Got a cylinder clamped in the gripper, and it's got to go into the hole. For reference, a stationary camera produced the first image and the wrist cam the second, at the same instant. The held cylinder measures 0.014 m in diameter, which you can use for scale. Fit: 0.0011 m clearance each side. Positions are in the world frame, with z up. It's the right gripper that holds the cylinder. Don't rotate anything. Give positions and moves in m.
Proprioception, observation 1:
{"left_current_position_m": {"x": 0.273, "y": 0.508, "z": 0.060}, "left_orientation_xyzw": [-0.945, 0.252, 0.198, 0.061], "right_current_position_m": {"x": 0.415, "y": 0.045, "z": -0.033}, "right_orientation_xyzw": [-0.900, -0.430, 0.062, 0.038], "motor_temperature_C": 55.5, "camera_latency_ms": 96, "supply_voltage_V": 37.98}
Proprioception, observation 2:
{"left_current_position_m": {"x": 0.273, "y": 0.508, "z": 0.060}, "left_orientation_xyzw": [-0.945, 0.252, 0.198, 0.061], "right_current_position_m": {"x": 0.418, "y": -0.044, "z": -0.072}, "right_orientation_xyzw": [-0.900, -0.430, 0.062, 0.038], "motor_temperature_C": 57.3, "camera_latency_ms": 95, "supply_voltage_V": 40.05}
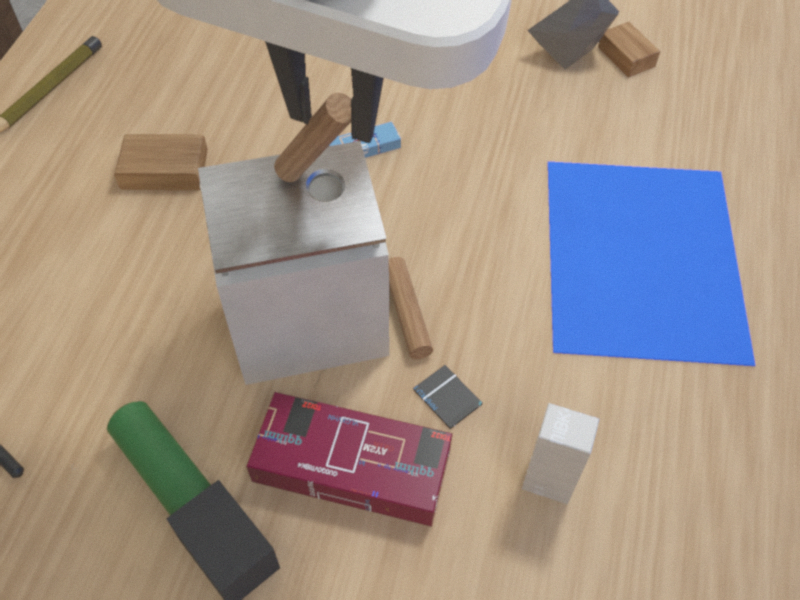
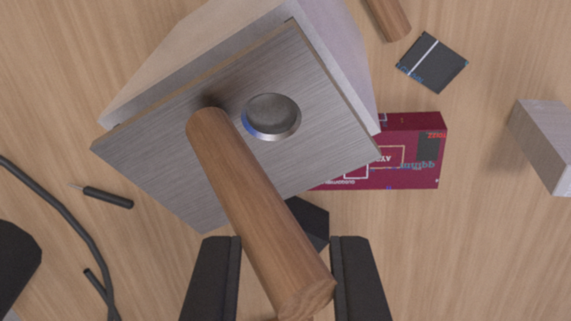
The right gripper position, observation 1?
{"x": 0.415, "y": 0.045, "z": -0.033}
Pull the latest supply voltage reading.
40.05 V
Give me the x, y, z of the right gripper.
{"x": 0.418, "y": -0.044, "z": -0.072}
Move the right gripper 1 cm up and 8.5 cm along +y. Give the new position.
{"x": 0.418, "y": 0.041, "z": -0.062}
